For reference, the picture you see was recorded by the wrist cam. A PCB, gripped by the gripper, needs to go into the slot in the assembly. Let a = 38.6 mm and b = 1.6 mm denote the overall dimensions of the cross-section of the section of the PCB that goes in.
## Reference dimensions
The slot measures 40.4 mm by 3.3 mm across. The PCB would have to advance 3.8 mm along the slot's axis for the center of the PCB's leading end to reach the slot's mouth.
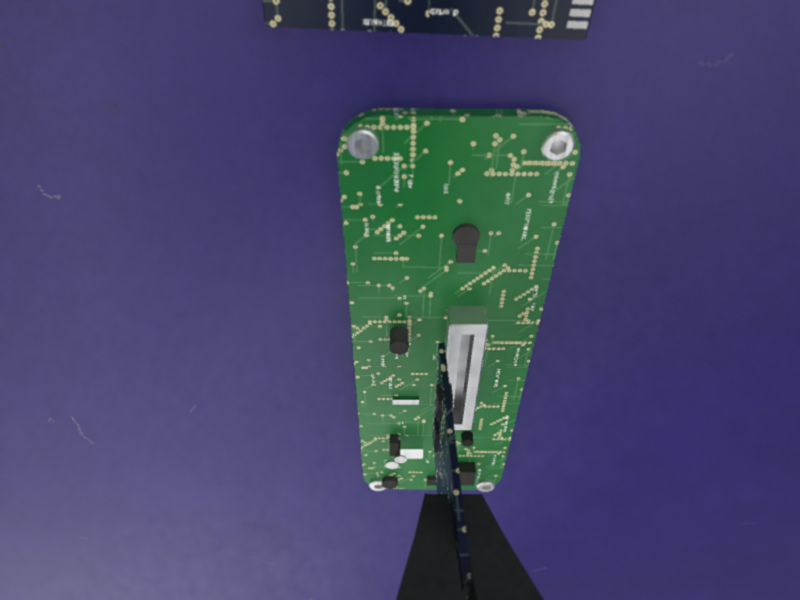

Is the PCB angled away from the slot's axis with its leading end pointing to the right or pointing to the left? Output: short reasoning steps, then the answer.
Leading end at [437, 389]
20 mm back along its center line: [443, 454]
If it were straight, that would be at [441, 454]
The difference has a component of 3.0 px to the right
At about 4.05 px/mm, that's 3.0 / 4.05 = 0.7 mm
Its back end leans asin(0.7 / 20) = 2° that way, so its leading end points to the left
=> left
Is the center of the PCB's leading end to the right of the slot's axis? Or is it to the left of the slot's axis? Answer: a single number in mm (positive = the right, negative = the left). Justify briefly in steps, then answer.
Leading end at [437, 389], slot at [461, 383]
Gap along the axis ≈ 3.8 mm
Pushed straight in, it lands at [437, 378]
Its miss has a component of 24.2 px to the left
Scale that way ≈ 3.61 px/mm
Offset = 24.2 / 3.61 = 6.7 mm
=> -6.7
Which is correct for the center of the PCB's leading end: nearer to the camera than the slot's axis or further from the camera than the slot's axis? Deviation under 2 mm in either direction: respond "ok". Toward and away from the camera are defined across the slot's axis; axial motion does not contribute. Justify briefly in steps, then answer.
Leading end at [437, 389], slot at [461, 383]
Gap along the axis ≈ 3.8 mm
Pushed straight in, it lands at [437, 378]
Its miss has a component of 6.2 px nearer to the camera
Scale that way ≈ 2.23 px/mm
Offset = 6.2 / 2.23 = 2.8 mm
=> nearer
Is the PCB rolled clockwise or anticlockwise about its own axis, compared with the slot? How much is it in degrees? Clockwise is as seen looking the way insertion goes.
0°
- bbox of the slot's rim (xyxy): [451, 334, 474, 424]
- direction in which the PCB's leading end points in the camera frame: [-0.03, -0.70, 0.72]
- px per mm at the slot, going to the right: 3.6
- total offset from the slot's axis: 7.3 mm
